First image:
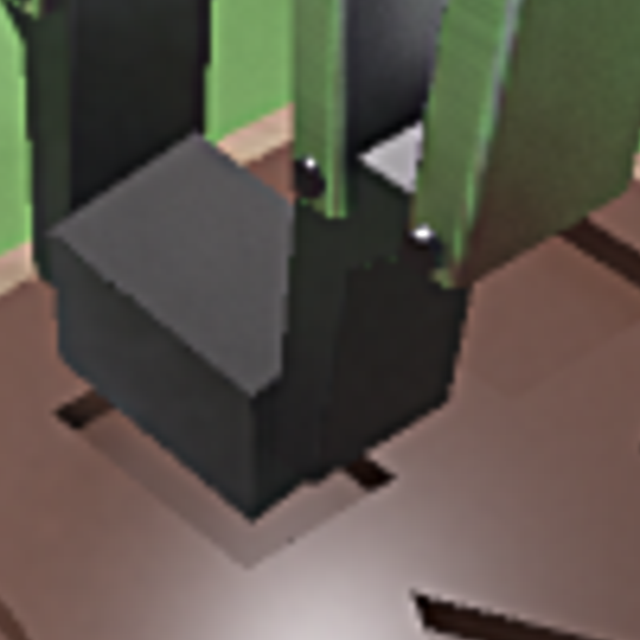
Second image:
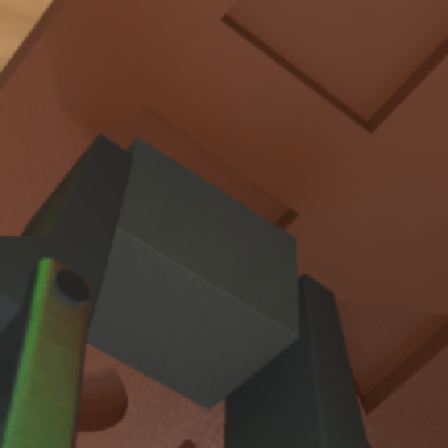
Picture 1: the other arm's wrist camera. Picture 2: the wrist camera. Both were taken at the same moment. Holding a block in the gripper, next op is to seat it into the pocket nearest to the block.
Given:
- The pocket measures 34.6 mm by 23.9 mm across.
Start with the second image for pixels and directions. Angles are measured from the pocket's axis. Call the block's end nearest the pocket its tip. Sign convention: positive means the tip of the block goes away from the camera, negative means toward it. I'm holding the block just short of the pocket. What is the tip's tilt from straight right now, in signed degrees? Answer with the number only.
-8.8
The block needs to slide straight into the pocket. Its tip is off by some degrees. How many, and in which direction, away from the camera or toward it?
8.8 degrees, toward the camera.
